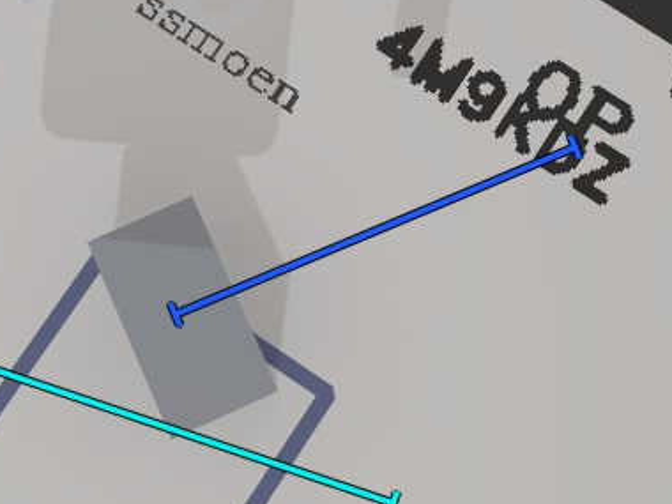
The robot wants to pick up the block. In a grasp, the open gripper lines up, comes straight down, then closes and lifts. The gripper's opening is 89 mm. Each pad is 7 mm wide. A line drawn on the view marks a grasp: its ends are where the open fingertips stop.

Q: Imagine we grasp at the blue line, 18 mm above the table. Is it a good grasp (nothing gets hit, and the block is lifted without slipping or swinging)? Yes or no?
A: No
